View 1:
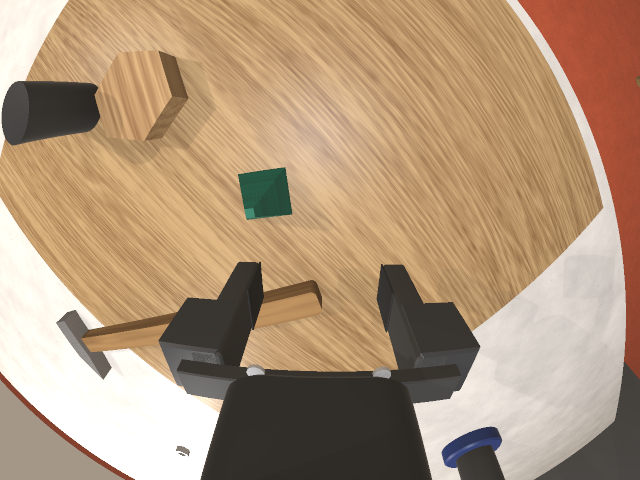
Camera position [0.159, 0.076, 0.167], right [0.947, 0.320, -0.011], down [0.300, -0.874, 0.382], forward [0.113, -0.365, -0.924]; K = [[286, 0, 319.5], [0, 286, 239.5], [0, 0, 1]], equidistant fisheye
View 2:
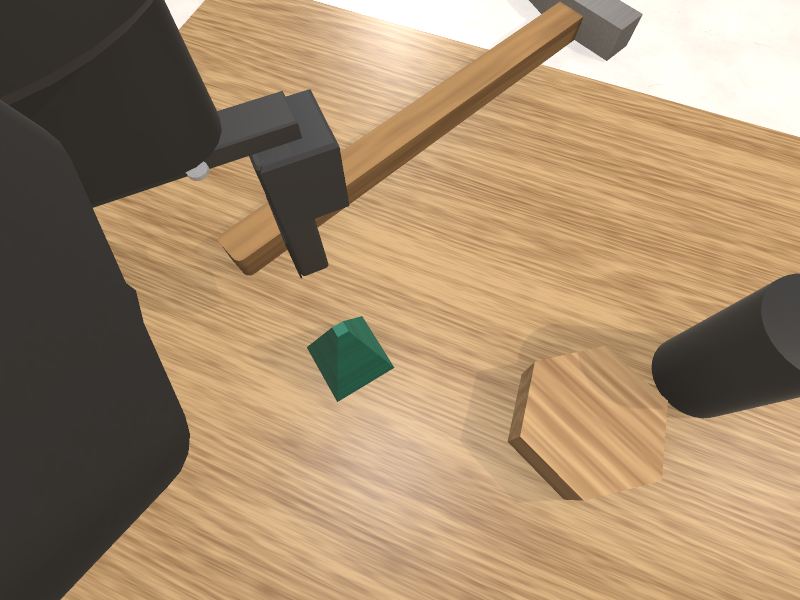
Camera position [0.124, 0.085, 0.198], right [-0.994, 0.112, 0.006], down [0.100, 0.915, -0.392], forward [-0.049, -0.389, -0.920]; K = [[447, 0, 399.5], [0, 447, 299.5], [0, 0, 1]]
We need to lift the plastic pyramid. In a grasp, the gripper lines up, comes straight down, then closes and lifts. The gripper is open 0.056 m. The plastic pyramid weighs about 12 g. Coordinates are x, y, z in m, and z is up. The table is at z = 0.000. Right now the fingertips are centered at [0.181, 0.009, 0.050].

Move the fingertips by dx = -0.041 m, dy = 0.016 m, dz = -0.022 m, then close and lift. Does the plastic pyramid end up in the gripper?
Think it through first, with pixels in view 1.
Open fingertips: [206, 210] and [310, 211]
Their height above the table: 0.027 m
Way in: clear.
The fingers overlap it by 0.012 m from their tips.
Width at the pads: 0.012 m
Once gripped, the pads press on it about 20° from head-on.
Weight: about 12 g
Center of mass: [261, 198], 0.000 m horizontally from the middle of where it's gripped
The pads can hold that.
Answer: Yes.
